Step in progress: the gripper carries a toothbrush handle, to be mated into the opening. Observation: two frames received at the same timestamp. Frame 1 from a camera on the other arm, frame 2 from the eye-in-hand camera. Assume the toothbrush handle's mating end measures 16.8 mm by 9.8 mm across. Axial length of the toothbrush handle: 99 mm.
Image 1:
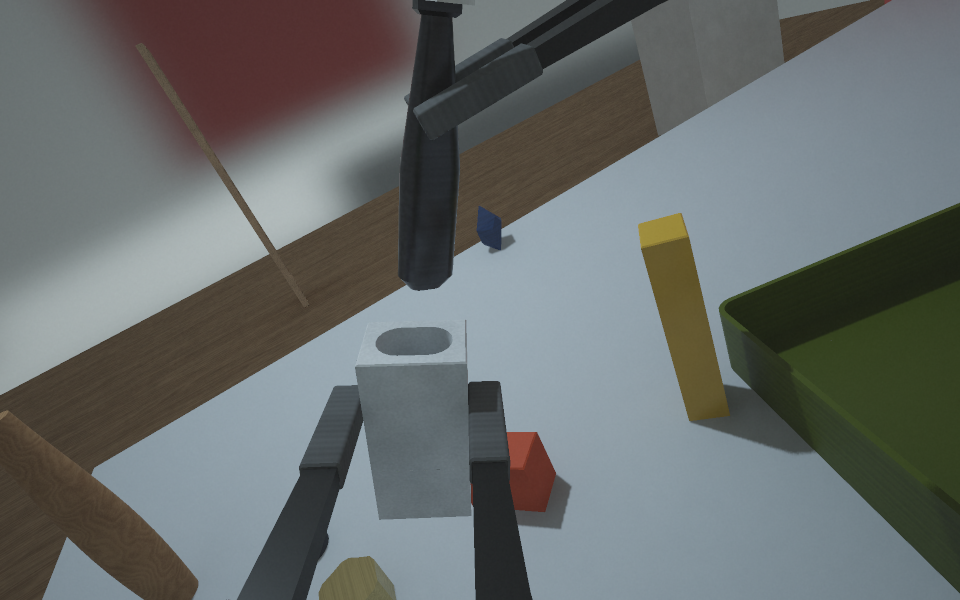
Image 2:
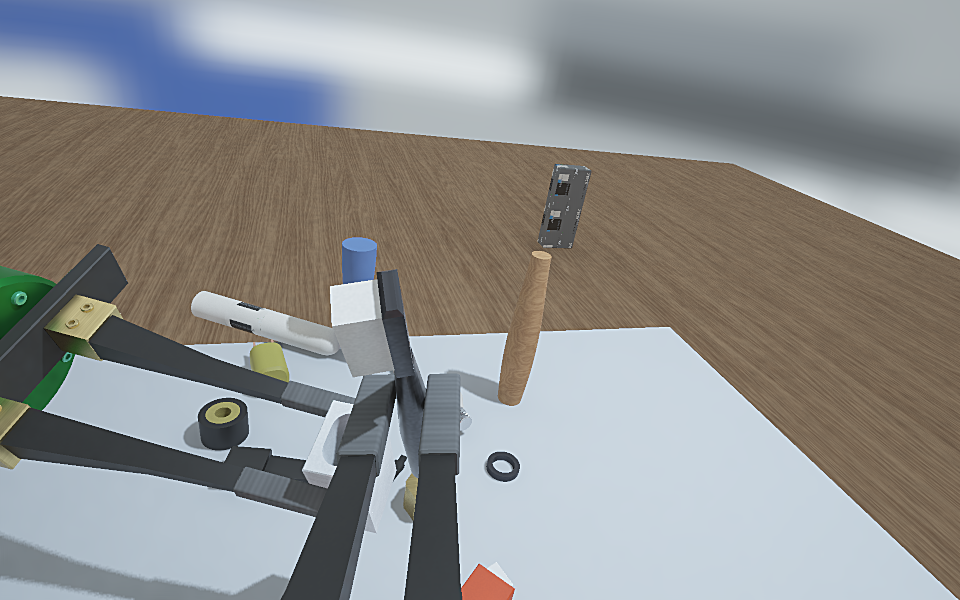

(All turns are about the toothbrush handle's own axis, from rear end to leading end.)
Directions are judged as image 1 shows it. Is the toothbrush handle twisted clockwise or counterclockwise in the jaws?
Counterclockwise

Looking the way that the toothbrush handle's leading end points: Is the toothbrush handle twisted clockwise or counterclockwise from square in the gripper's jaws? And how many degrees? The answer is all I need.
Counterclockwise, 10.8°

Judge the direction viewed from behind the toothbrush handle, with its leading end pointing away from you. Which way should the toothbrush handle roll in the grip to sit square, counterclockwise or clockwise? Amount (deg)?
Clockwise, 10.8°

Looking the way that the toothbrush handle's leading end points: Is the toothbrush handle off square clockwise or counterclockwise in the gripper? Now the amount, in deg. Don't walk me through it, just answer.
Counterclockwise, 10.8°
